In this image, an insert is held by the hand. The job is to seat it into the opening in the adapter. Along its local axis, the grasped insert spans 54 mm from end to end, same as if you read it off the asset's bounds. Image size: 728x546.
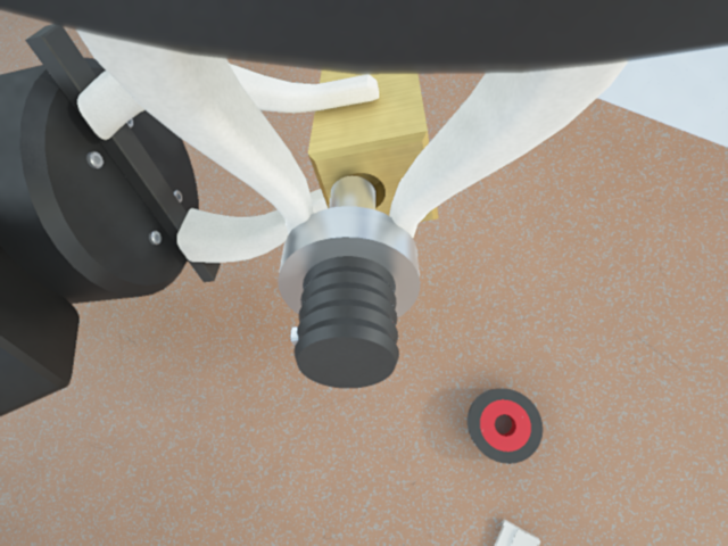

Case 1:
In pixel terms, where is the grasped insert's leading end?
[352, 193]
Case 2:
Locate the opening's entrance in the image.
[361, 193]
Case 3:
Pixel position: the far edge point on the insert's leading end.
[352, 209]
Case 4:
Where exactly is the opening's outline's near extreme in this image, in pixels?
[362, 172]
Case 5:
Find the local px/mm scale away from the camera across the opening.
2.9
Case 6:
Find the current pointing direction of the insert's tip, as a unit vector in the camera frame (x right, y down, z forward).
[0.01, -0.74, 0.67]
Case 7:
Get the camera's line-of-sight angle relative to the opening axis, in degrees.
37°
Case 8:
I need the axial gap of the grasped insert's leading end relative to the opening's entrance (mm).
1.3 mm
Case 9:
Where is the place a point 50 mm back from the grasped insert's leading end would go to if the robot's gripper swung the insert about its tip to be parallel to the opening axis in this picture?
[347, 345]
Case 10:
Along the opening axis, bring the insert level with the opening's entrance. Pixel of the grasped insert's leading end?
[353, 190]
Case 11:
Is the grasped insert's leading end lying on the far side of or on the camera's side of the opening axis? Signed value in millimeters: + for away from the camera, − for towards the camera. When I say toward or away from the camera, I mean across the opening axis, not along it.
-0.8
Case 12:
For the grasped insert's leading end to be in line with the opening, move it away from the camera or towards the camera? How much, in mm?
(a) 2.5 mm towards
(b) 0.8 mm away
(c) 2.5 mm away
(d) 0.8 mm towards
b
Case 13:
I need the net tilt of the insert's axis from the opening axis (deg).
0°
